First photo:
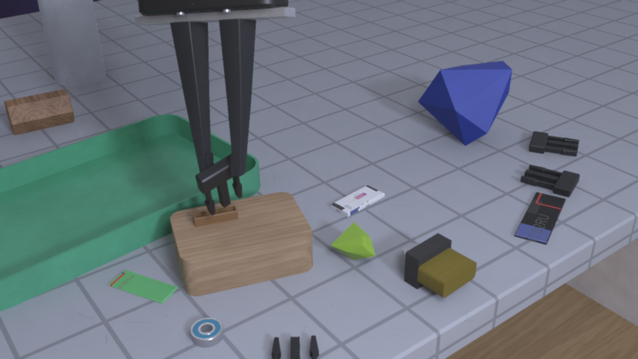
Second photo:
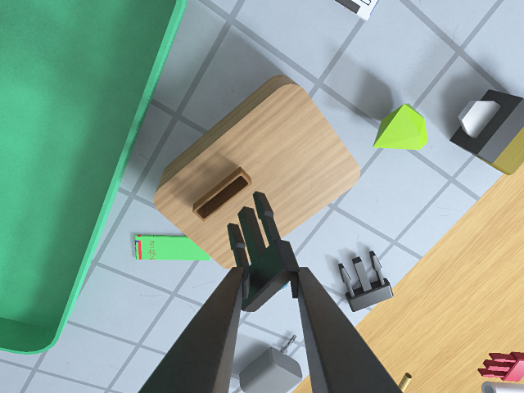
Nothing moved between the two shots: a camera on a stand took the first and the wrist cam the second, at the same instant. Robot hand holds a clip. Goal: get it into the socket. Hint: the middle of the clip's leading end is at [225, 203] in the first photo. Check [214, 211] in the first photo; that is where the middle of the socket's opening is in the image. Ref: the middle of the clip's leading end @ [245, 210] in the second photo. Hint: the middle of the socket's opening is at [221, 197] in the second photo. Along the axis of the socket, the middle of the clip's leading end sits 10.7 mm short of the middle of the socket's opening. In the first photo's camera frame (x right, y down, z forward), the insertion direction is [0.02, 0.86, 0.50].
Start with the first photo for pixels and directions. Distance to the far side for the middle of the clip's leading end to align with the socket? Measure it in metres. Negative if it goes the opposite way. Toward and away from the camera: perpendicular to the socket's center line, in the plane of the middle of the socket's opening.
+0.008
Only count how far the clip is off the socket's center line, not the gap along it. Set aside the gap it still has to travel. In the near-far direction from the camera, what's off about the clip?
It's too near the camera.
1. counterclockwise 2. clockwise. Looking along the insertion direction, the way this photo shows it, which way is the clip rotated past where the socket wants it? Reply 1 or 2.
1
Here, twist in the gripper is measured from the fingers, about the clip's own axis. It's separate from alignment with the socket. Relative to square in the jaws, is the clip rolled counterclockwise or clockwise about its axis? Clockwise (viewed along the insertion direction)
Clockwise
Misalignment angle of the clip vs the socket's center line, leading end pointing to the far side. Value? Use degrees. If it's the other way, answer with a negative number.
+22
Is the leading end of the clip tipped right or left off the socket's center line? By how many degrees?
Right, 3 degrees
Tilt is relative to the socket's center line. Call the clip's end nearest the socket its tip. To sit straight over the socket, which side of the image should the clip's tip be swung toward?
Left
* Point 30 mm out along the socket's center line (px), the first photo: [210, 177]
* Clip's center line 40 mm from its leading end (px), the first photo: [219, 170]
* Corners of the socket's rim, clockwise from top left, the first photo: [193, 213], [233, 205], [235, 210], [195, 218]
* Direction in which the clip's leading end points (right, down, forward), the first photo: [0.00, 0.60, 0.80]
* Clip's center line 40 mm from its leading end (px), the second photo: [266, 282]
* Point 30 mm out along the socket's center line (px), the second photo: [222, 229]
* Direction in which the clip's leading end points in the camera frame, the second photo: [-0.25, -0.72, 0.65]
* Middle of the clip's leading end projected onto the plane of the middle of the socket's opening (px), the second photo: [243, 200]
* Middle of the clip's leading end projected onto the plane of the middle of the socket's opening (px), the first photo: [226, 216]
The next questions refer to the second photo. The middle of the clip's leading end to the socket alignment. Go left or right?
Left
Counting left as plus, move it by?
11 mm
